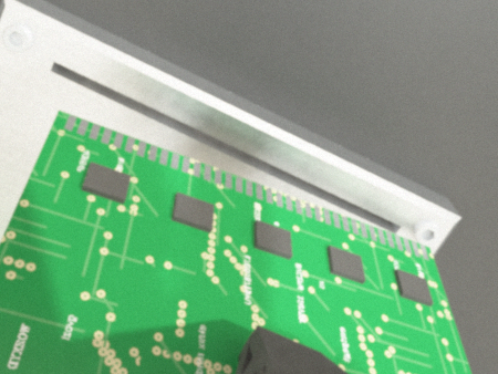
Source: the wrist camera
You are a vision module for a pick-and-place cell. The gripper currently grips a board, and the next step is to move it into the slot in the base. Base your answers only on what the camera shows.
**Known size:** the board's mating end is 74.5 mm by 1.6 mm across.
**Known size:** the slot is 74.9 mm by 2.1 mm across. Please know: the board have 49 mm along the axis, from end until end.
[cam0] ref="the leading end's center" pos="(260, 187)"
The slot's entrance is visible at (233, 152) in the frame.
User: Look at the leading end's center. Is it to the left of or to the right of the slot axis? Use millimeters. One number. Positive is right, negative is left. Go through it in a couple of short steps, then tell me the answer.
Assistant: Leading end at (260, 187), slot at (233, 152)
Gap along the axis ≈ 9.1 mm
Pushed straight in, it lands at (260, 166)
Its miss has a component of 27.1 px right
Scale that way ≈ 5.14 px/mm
Offset = 27.1 / 5.14 = 5.3 mm
Answer: +5.3
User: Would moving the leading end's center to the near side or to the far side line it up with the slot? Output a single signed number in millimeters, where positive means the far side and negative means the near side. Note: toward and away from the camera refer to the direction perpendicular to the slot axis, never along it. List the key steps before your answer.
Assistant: Leading end at (260, 187), slot at (233, 152)
Gap along the axis ≈ 9.1 mm
Pushed straight in, it lands at (260, 166)
Its miss has a component of 14.2 px to the far side
Scale that way ≈ 4.75 px/mm
Offset = 14.2 / 4.75 = 3.0 mm
Answer: -3.0
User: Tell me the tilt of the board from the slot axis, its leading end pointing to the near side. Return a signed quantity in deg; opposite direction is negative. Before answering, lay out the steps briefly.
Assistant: If it were straight, the board would be seen about 26° from end-on
It's seen about 44° from end-on
Its tail end leans 44 - 26 = 18° to the far side, so its leading end points to the near side
Answer: +18
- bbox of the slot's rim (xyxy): [55, 63, 396, 232]
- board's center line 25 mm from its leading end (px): (264, 309)
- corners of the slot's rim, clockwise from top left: (59, 63), (396, 224), (391, 232), (55, 73)
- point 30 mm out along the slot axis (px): (226, 231)
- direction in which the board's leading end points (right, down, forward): [0.00, -0.60, 0.80]
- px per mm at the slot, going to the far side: 4.8
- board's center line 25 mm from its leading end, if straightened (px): (263, 266)
